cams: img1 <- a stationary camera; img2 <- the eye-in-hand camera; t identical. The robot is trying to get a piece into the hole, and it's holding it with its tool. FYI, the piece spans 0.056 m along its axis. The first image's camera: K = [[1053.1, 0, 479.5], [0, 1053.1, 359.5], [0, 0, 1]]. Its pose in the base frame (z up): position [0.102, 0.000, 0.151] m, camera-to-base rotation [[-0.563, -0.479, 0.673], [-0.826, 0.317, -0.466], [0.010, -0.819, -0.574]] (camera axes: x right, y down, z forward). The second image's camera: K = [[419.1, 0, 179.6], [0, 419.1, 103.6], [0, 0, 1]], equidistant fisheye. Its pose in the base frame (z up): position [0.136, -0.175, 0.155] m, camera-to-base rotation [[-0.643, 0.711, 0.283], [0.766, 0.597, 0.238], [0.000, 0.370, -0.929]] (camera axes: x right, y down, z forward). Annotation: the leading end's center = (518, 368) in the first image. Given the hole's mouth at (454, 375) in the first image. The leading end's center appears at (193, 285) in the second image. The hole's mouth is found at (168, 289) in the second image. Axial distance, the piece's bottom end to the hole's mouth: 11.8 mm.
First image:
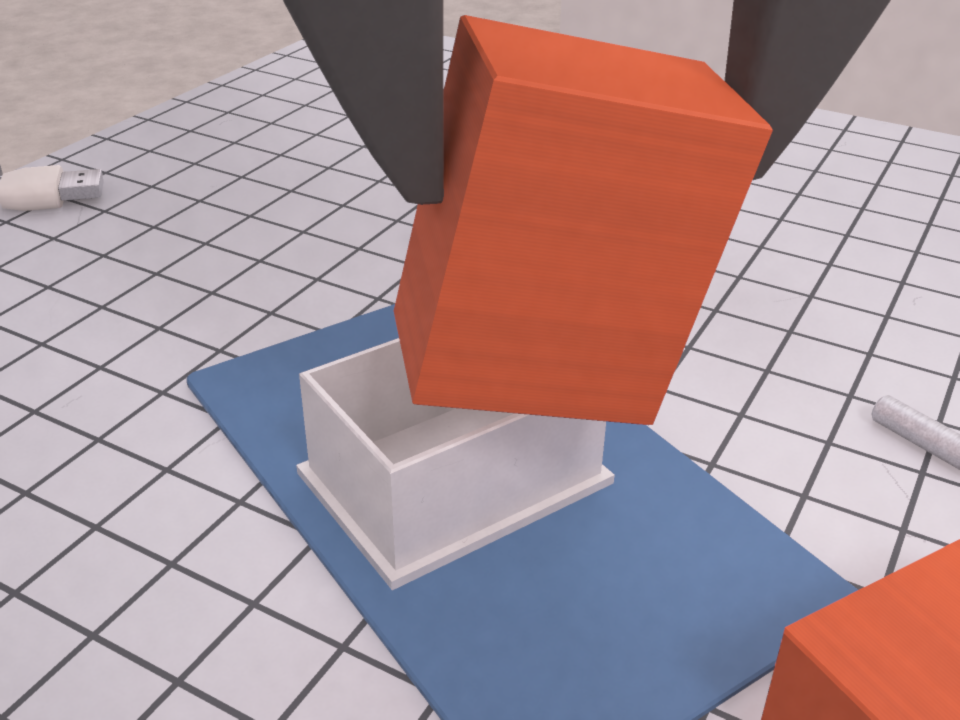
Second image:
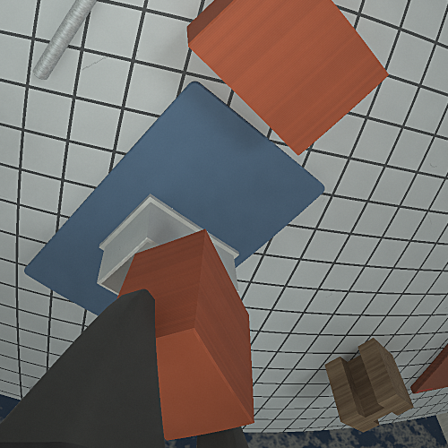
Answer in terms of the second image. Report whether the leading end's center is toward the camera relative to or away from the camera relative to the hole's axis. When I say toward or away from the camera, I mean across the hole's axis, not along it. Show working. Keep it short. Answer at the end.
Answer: The second image: leading end at (193, 285), hole at (168, 289)
The first image: leading end at (518, 368), hole at (454, 375)
Let g be the gap along the axis, d the offset away from the second image's camera, and s the offset to the right in the second image
s ≈ 10.4 mm
In the second image it looks -1.9 mm out along the axis: 0.73 g + 0.68 d - 0.03 s = -1.9
In the first image it looks 11.5 mm across the axis (right is positive): -0.96 d - 0.29 s = 11.5
Solving: g = 11.9 mm, d = -15.1 mm
=> Toward
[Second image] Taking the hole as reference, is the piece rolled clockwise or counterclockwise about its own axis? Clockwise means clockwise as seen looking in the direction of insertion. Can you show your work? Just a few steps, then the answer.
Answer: Across its leading end, its midline runs from (161, 295) to (227, 274)
Matched to the hole, that would run from (170, 305) to (218, 263)
So it's rolled about 24° clockwise
=> Clockwise
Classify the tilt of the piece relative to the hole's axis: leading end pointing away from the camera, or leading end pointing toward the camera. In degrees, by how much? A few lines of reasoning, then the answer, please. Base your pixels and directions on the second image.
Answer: Leading end at (193, 285)
50 mm back along its center line: (180, 379)
If it were straight, that would be at (197, 398)
The difference has a component of 15.9 px toward the camera
At about 1.56 px/mm, that's 15.9 / 1.56 = 10.2 mm
Its back end leans asin(10.2 / 50) = 12° that way, so its leading end points away from the camera
=> 12 deg away
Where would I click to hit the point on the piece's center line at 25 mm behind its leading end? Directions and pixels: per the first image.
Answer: (556, 246)
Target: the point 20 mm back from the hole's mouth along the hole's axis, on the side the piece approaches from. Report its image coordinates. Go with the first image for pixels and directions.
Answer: (454, 288)
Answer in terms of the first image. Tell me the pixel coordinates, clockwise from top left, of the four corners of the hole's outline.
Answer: (308, 373), (503, 303), (600, 377), (393, 464)
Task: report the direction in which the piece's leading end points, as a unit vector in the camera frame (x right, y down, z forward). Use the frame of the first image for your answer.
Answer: [-0.23, 0.82, 0.52]
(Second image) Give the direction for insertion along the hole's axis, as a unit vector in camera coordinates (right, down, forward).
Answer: [0.00, -0.37, 0.93]
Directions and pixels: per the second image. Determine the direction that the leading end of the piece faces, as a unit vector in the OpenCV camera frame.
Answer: [0.10, -0.17, 0.98]
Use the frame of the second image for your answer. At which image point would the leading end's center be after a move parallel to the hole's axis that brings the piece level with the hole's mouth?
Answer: (193, 264)
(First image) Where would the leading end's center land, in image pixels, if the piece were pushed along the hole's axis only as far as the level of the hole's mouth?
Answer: (516, 420)
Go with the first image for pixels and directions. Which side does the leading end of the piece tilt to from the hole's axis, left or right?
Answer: Left
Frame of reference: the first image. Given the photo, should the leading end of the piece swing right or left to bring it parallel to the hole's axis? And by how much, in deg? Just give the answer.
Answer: 13 deg right
